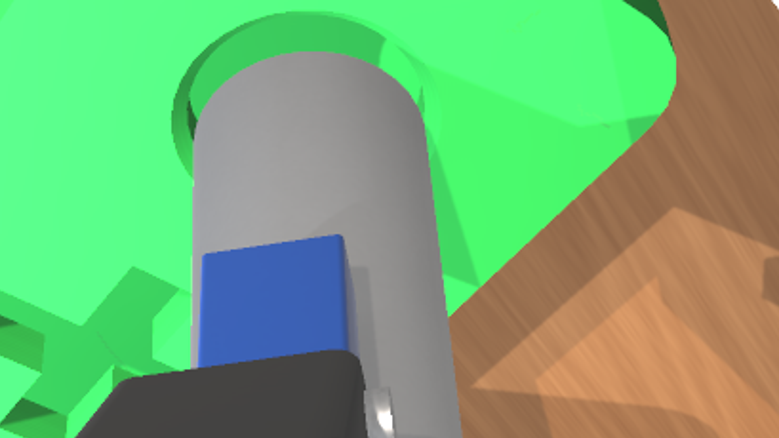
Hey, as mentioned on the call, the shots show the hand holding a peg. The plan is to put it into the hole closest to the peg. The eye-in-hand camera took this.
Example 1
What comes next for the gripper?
It's lined up and straight, so push it straight in.
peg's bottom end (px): [310, 148]
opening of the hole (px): [306, 125]
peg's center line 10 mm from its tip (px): [313, 216]
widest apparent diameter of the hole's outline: 238 px
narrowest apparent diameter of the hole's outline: 191 px
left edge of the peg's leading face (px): [194, 154]
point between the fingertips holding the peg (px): [310, 404]
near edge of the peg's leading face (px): [305, 51]
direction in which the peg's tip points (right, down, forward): [-0.03, -0.78, 0.63]
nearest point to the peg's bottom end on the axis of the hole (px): [307, 148]
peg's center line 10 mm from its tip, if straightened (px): [313, 216]
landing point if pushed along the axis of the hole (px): [308, 125]
